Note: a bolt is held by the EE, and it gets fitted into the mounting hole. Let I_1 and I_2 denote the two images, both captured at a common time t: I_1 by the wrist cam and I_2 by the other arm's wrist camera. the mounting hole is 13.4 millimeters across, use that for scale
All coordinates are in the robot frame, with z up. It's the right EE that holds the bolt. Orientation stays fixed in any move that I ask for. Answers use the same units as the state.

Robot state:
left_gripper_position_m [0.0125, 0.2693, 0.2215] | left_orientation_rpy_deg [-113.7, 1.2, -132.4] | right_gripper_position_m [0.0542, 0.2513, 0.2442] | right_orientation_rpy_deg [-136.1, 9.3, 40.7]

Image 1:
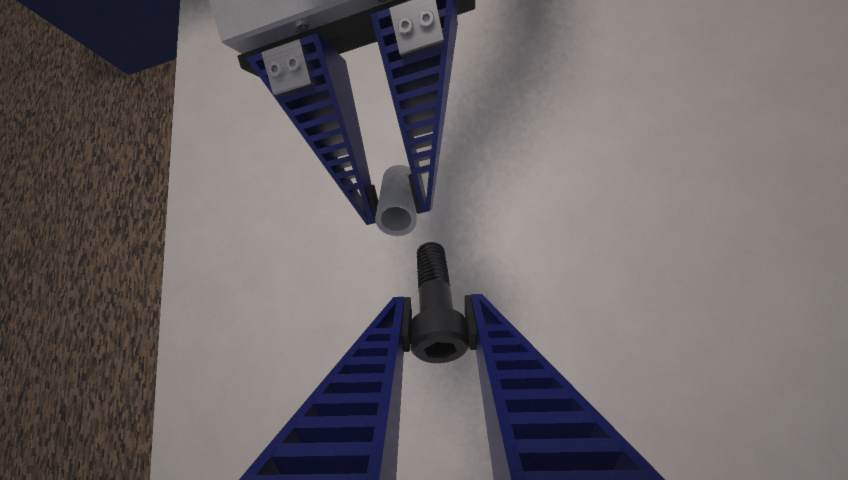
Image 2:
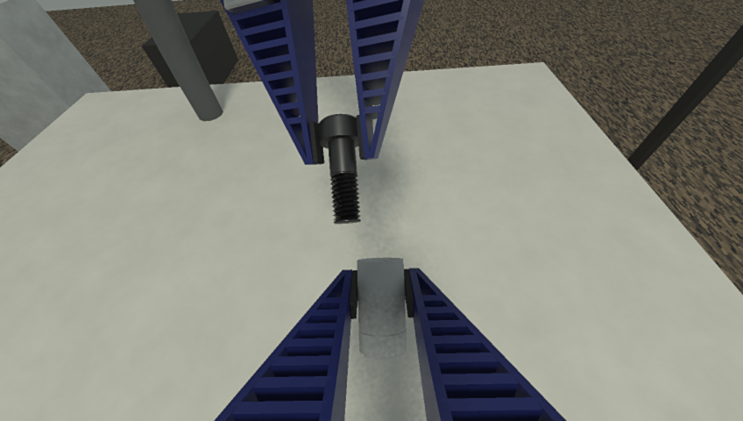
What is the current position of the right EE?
[0.0542, 0.2513, 0.2442]
